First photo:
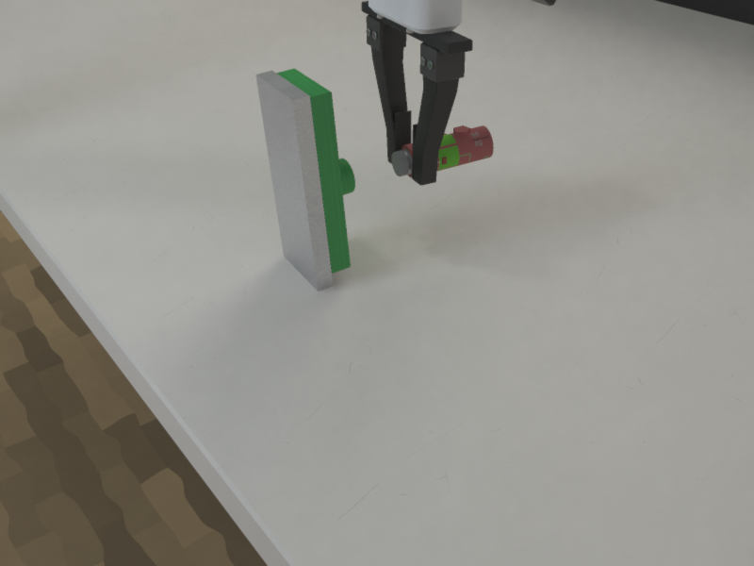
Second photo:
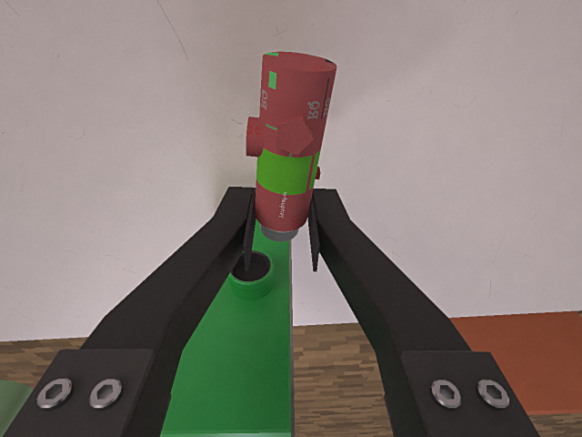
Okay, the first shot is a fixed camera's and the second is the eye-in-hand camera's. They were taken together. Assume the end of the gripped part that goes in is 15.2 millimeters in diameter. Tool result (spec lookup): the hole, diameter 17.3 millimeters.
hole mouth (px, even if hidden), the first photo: [347, 175]
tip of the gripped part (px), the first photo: [396, 164]
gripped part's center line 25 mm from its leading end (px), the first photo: [433, 154]
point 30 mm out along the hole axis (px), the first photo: [390, 161]
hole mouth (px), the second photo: [250, 265]
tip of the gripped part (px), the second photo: [279, 229]
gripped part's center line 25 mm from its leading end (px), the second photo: [286, 174]
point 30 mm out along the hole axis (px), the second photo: [244, 214]
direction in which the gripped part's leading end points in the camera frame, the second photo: [-0.12, 0.77, 0.63]
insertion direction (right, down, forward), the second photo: [-0.01, 0.77, 0.64]
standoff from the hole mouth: 26.4 mm
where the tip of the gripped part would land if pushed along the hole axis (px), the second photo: [280, 272]
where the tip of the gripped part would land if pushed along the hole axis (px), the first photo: [357, 176]
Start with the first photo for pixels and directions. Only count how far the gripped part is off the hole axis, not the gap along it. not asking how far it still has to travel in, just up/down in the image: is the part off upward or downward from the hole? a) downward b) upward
a
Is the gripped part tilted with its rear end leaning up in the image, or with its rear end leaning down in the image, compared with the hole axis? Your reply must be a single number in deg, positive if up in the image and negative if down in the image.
-3
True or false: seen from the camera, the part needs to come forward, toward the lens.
False
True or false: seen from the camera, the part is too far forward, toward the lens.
True
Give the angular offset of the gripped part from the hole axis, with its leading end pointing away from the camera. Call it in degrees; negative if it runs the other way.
+5
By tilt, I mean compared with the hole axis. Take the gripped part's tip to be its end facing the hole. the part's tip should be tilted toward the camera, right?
yes
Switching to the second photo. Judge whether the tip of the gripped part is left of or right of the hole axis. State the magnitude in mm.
13.3 mm right
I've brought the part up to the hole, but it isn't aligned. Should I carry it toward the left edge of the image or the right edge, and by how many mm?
The left edge, 13.3 mm
